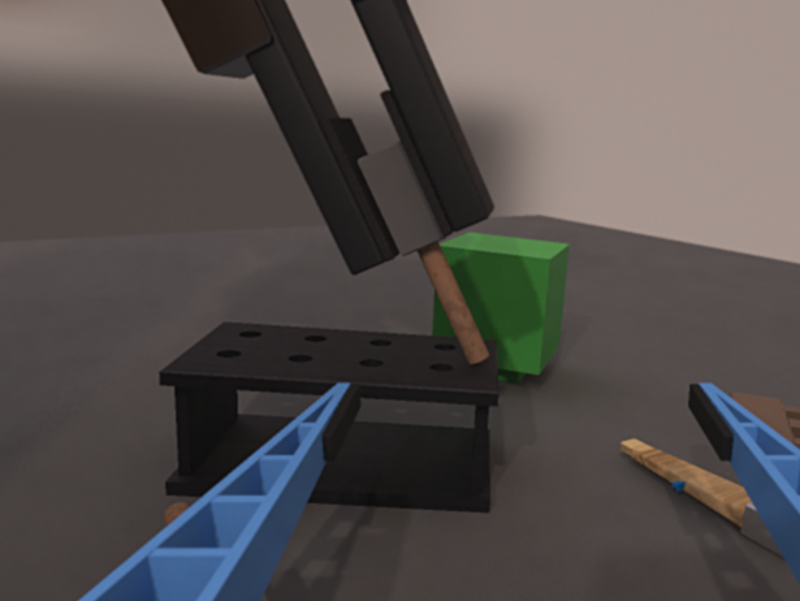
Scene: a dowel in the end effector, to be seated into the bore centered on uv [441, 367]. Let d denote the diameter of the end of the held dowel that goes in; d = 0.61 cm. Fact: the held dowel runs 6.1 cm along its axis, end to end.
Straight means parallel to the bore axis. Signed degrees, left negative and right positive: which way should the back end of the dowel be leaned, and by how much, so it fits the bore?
+28°
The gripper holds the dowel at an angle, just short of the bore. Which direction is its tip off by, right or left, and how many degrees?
Right, 28 degrees
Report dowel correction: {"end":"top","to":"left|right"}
{"end":"top","to":"right"}
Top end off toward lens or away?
away
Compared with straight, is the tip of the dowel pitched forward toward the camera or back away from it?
The tip is pitched forward toward the camera.
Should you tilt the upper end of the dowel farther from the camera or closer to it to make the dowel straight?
closer
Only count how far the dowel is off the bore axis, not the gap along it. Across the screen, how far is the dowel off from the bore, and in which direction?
10.1 mm to the right
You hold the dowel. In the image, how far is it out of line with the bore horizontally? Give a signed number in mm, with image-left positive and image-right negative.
-10.1 mm
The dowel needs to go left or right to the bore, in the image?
Left
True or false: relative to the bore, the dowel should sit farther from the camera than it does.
False
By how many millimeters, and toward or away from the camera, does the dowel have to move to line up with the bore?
4.5 mm toward the camera.
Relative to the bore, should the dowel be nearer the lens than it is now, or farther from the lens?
Nearer
